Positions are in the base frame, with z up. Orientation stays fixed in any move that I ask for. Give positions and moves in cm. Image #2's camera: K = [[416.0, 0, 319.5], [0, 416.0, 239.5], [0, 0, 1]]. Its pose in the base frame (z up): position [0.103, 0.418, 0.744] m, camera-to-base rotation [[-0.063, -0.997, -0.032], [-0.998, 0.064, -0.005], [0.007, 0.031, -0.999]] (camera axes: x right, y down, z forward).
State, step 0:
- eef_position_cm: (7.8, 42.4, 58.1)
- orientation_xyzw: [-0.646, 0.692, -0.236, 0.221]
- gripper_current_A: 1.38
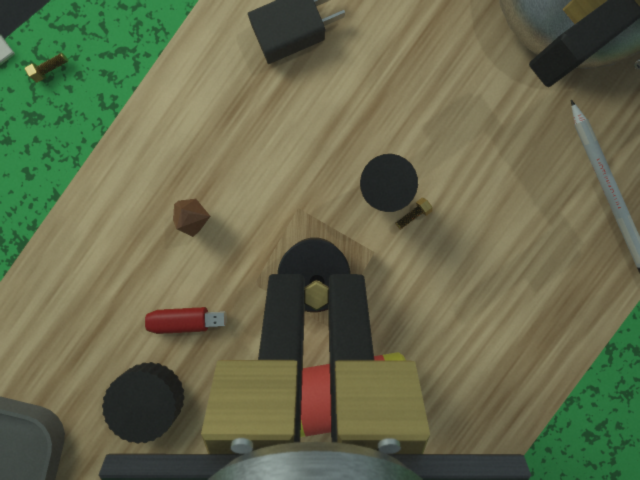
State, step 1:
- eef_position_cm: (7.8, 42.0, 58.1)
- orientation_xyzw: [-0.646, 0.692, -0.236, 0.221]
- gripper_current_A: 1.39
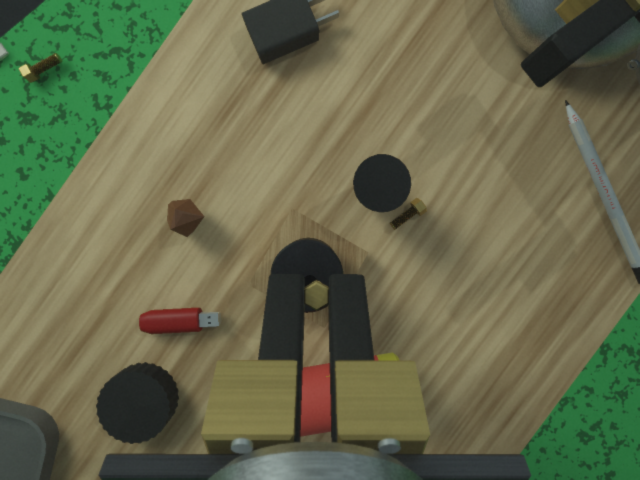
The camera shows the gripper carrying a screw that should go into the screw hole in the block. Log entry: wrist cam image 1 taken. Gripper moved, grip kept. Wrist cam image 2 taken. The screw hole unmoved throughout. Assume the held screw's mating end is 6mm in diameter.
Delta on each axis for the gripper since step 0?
(0.0, -0.4, 0.0)

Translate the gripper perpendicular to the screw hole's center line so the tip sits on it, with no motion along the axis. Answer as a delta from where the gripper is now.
(-0.2, 0.4, 0.0)

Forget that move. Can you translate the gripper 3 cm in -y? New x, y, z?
(7.8, 39.0, 58.1)
